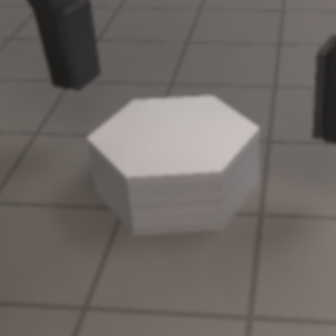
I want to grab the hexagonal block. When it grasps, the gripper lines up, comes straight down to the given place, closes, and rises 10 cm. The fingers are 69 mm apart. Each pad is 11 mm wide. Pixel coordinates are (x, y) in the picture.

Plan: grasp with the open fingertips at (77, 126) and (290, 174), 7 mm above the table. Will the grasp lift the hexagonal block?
Yes.
